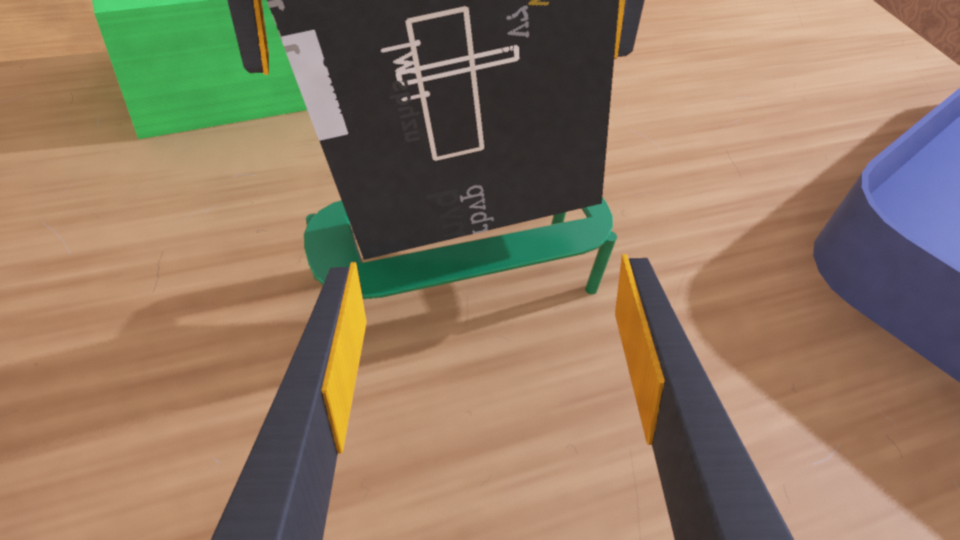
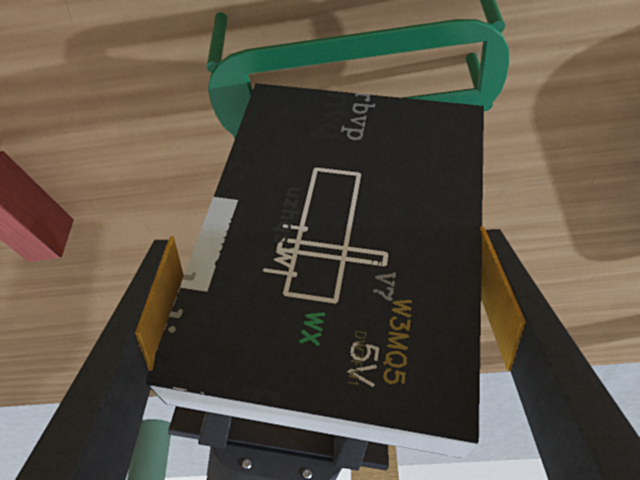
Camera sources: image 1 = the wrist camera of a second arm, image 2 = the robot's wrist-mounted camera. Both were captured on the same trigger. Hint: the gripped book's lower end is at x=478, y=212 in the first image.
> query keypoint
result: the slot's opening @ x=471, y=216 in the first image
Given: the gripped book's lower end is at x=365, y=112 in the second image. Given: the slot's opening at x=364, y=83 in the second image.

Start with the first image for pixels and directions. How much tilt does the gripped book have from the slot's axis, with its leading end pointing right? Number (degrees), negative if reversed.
+10.3
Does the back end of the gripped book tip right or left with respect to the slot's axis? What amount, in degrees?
10.3° left
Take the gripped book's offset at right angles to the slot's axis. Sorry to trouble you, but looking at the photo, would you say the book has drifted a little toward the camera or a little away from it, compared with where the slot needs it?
toward
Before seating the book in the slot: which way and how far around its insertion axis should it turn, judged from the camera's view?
counterclockwise 6.8°
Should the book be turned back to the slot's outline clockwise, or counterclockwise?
counterclockwise
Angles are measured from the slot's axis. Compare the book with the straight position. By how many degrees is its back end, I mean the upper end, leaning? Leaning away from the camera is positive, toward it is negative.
-5.4°
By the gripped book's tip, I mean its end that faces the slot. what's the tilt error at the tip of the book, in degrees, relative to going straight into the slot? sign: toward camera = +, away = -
-5.4°
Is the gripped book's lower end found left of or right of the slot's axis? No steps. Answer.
Right
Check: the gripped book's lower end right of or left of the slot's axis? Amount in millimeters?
2.0 mm right
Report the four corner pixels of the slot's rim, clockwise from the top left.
x=348, y=217, x=565, y=178, x=588, y=215, x=362, y=260
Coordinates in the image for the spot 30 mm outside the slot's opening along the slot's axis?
x=480, y=150
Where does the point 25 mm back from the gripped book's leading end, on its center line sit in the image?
x=471, y=159
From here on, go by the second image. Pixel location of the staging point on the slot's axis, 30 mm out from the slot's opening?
x=371, y=141
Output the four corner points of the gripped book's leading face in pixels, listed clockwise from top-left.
x=255, y=82, x=484, y=105, x=472, y=142, x=261, y=119
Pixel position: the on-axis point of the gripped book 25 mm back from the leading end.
x=356, y=163
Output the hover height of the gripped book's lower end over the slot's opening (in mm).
8.4
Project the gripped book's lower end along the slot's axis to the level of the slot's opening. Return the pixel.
x=364, y=97
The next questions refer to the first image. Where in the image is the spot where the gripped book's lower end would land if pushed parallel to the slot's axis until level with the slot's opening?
x=475, y=229
